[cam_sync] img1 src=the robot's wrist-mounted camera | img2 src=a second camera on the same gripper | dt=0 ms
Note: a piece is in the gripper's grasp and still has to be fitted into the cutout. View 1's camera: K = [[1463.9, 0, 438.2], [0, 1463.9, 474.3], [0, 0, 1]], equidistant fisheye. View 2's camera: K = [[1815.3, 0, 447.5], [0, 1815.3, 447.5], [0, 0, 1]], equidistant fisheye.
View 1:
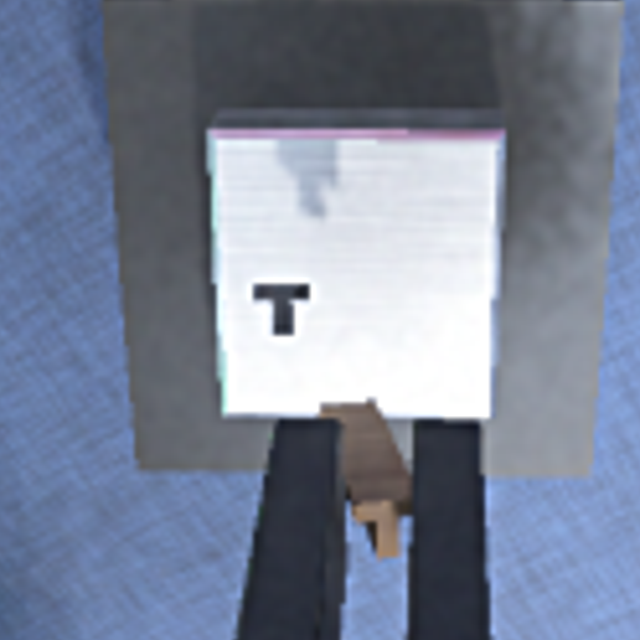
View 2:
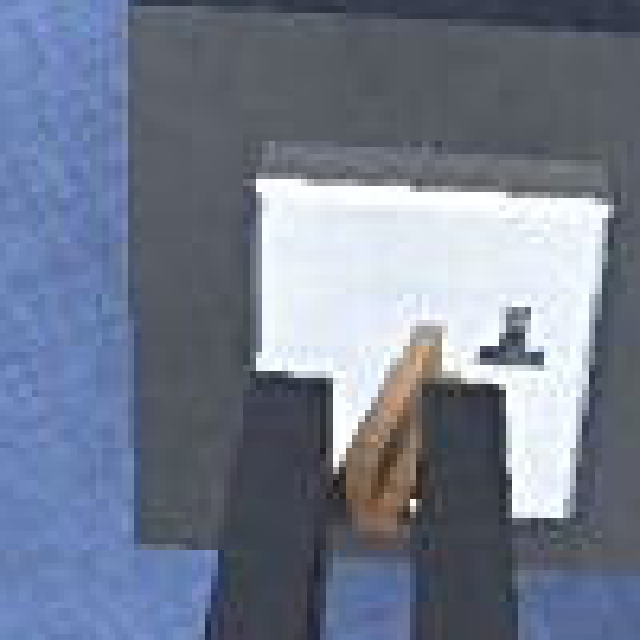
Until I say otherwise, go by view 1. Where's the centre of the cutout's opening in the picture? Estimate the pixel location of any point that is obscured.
[282, 309]

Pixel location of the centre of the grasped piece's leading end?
[347, 427]

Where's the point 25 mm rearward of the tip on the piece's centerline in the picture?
[385, 522]

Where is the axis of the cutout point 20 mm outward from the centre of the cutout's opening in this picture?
[267, 370]

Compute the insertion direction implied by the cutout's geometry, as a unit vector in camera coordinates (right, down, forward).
[0.00, -0.50, 0.87]

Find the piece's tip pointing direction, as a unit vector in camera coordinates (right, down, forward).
[-0.23, -0.48, 0.85]

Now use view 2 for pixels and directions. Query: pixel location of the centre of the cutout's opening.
[513, 338]

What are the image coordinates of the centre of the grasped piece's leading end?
[428, 355]

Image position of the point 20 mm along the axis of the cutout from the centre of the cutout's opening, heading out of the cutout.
[519, 428]

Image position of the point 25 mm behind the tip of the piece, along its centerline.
[365, 483]

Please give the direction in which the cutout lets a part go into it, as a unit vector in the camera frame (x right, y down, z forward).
[0.00, -0.54, 0.84]

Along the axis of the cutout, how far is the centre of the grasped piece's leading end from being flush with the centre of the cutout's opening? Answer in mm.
19.7 mm

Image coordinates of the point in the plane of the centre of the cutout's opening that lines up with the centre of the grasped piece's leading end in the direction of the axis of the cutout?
[430, 270]

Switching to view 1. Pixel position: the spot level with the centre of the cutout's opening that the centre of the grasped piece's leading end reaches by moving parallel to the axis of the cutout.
[355, 362]

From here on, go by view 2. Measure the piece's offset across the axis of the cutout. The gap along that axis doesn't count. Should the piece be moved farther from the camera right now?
Yes

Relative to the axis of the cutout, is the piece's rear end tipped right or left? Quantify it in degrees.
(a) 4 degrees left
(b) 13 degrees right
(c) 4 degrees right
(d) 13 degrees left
d

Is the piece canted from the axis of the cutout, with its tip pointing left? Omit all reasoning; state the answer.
No

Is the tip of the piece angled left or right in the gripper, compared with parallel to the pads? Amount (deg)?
Right, 13 degrees
